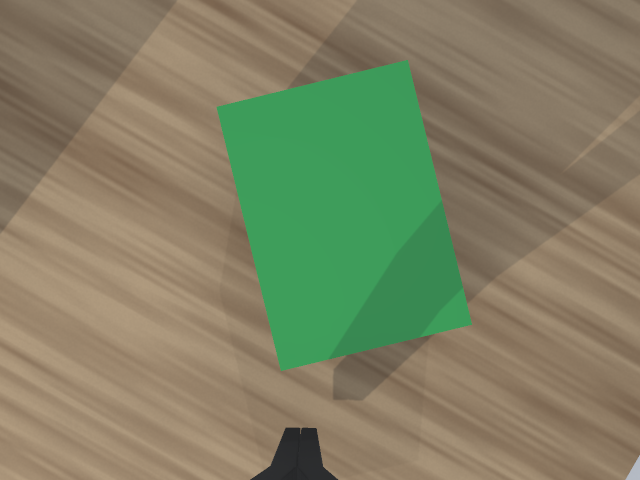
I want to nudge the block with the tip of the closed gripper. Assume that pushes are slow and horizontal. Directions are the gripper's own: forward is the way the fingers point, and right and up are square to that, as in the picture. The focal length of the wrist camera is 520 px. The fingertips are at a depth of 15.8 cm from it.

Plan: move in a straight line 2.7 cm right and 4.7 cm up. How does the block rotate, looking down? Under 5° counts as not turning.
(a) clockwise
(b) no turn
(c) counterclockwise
c
